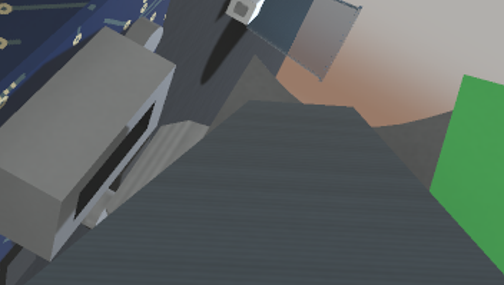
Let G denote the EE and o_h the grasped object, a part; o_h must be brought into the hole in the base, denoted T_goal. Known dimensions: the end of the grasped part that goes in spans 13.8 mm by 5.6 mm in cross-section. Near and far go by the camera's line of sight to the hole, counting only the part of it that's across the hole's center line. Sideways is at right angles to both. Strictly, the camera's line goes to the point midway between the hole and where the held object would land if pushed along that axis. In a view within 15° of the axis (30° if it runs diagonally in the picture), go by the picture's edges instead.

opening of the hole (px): [116, 158]
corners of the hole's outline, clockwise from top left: [156, 99], [147, 128], [73, 221], [79, 193]
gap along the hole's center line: 3 mm
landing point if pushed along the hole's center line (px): [111, 162]
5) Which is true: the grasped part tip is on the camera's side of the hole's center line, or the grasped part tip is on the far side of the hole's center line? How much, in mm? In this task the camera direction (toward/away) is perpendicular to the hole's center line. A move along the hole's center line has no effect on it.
camera's side, 1 mm
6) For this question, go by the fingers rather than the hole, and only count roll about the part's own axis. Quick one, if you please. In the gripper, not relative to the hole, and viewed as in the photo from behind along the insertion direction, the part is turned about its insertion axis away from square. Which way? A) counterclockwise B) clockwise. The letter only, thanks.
A
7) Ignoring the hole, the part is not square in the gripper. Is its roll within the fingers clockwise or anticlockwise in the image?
Anticlockwise
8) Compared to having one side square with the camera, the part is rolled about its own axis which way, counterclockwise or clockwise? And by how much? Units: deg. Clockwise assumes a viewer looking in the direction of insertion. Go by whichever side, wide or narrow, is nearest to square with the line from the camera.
clockwise, 28°
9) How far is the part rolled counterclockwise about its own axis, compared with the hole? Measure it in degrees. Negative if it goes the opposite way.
+5
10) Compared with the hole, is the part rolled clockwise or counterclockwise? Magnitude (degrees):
counterclockwise, 5°
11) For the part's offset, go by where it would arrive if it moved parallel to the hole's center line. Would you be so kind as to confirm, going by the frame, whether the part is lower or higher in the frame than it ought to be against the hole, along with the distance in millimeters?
Lower, 1 mm
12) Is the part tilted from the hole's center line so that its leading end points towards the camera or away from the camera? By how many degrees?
away, 15°
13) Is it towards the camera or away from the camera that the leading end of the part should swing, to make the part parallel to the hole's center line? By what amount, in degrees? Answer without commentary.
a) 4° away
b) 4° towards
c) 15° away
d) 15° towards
d
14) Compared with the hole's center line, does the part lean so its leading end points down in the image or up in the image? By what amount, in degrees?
down, 9°
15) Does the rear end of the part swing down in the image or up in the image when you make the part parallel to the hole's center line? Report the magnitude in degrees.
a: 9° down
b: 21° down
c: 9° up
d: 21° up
a
